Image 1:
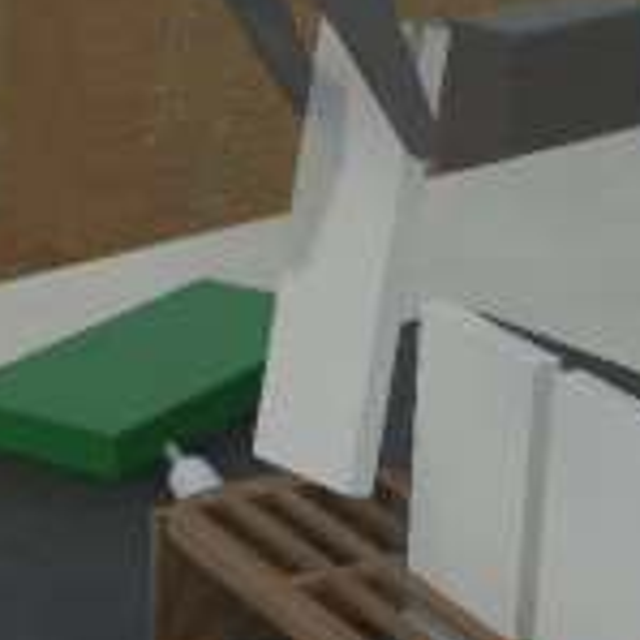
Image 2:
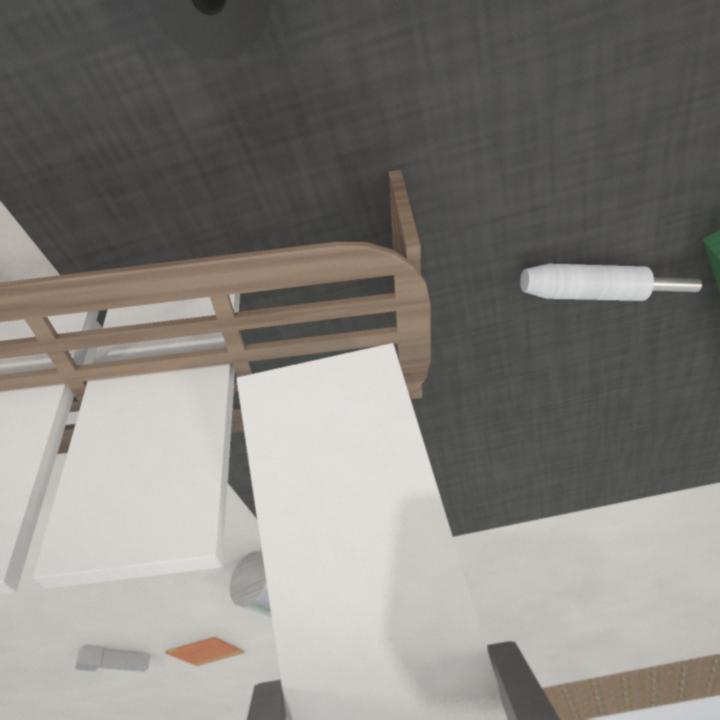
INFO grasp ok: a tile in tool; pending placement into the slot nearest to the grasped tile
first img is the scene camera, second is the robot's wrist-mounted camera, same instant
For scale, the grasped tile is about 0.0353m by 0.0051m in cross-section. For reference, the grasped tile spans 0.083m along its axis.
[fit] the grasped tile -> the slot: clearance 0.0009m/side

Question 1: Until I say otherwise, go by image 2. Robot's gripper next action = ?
Tilt the tile's tail end 8.1° to the left and 11.7° toward the viewer, pivoting on its leading end. Shift the tile 1.0 mm to the right. Then slide it straight in.
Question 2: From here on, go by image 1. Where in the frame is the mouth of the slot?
[305, 528]
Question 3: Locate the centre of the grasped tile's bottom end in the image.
[309, 475]
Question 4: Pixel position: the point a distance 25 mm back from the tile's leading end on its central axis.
[331, 341]
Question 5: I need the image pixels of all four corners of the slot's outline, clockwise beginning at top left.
[242, 497], [274, 491], [371, 560], [337, 567]
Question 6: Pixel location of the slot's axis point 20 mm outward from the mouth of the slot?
[308, 427]
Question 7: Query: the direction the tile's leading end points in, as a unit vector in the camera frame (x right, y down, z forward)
[-0.14, 0.96, 0.23]
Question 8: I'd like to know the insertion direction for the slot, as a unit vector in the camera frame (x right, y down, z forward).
[0.00, 0.91, 0.42]
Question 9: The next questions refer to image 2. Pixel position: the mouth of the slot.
[319, 331]
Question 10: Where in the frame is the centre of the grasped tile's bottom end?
[316, 365]
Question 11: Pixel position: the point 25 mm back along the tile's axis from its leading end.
[339, 468]
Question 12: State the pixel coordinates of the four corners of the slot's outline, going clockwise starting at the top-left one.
[238, 330], [396, 310], [397, 332], [244, 350]
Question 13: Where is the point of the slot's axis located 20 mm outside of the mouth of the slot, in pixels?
[323, 395]
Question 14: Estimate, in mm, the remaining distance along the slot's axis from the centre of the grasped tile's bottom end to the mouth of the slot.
10.9 mm
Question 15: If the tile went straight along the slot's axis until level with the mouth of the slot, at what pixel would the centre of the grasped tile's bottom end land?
[314, 331]
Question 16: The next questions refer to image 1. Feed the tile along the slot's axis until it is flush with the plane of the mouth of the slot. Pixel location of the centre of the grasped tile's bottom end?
[308, 530]
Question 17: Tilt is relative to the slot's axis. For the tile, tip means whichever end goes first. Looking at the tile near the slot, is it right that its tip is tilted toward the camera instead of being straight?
Yes
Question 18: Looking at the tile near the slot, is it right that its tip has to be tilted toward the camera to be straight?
No
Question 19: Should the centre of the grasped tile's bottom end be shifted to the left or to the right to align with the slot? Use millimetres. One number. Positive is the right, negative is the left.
-0.6
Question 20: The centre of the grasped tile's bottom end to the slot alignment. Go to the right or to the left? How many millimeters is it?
0.6 mm left
